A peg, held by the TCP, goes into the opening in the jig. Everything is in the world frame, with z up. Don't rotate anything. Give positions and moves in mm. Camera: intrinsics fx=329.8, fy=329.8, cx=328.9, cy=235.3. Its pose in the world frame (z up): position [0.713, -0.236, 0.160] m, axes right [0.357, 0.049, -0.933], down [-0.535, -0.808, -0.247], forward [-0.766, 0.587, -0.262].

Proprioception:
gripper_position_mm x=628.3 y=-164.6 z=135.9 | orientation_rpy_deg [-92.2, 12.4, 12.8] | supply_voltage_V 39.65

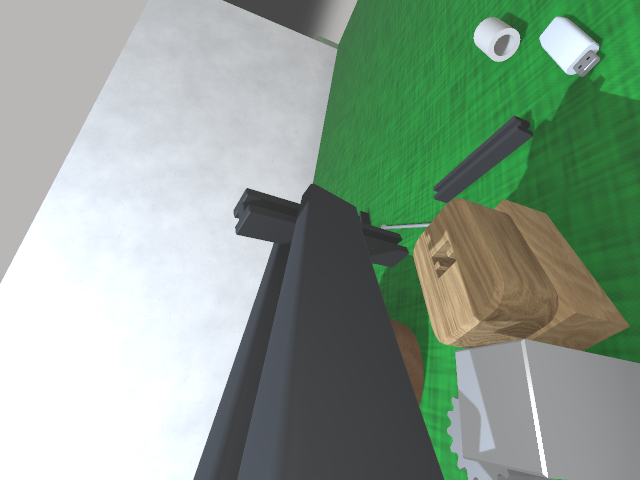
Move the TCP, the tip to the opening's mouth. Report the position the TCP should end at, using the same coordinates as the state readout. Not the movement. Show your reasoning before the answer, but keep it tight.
Now at x=628.3 y=-164.6 z=135.9
Move by x=7.9 y=-4.1 z=-14.8
x: 628.3 + 7.9 = 636.2
y: -164.6 - 4.1 = -168.7
z: 135.9 - 14.8 = 121.1
=> x=636.2 y=-168.7 z=121.1
